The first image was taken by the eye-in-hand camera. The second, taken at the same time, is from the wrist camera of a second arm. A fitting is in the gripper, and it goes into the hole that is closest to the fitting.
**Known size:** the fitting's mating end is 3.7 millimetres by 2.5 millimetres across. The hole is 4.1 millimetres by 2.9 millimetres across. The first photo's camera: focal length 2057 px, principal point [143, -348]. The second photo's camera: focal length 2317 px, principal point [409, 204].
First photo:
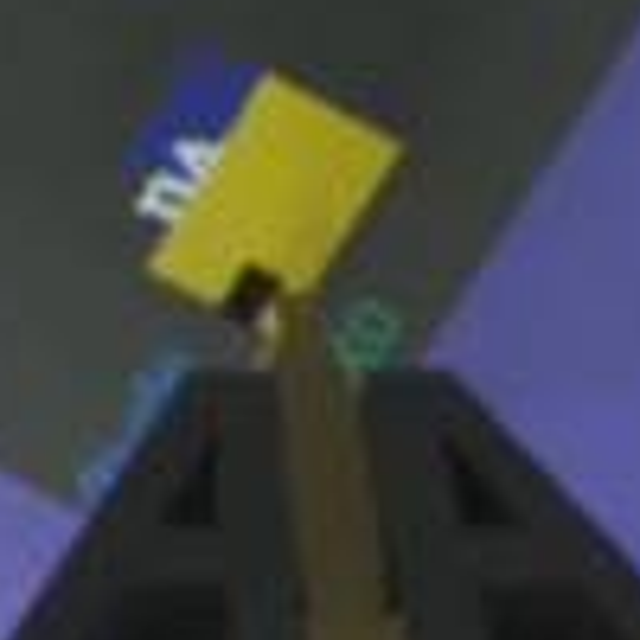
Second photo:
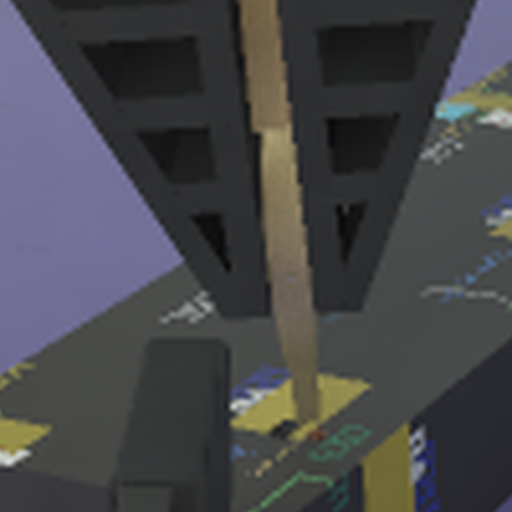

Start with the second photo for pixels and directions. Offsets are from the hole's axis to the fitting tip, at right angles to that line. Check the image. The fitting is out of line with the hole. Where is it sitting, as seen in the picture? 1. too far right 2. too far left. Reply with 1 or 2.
1
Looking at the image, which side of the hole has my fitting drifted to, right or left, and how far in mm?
Right, 2.7 mm
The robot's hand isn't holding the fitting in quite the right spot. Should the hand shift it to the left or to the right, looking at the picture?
It should shift it to the left.
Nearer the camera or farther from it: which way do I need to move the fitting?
Farther from it.
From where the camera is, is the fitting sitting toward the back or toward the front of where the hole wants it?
front
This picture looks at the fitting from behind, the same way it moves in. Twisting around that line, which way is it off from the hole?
Counterclockwise.
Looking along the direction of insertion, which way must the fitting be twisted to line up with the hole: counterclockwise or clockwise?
clockwise
